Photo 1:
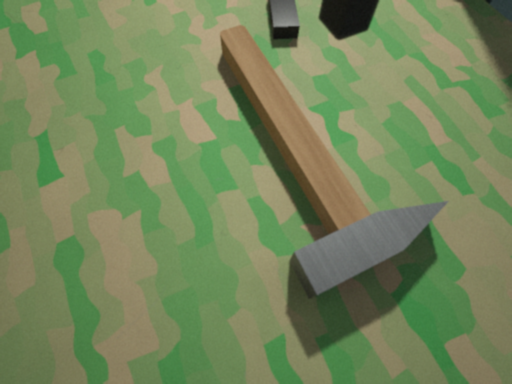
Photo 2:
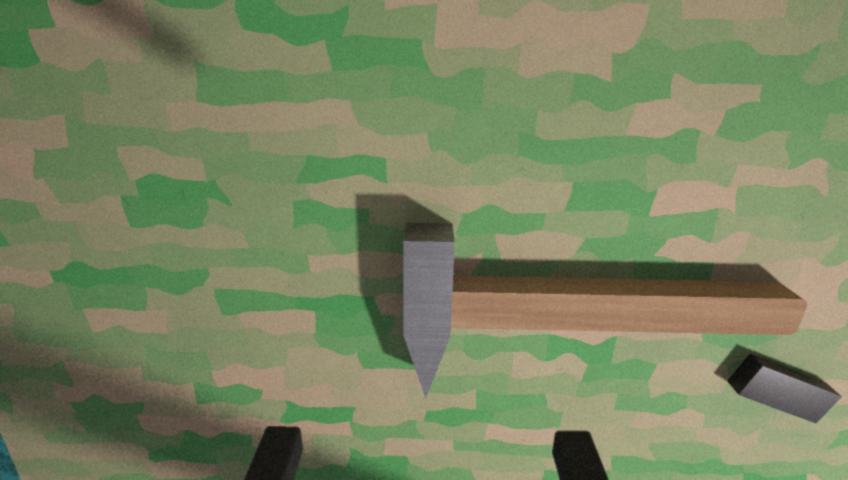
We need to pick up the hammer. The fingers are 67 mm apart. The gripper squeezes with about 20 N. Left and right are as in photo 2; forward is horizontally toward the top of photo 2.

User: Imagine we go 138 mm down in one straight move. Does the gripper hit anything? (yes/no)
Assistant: yes
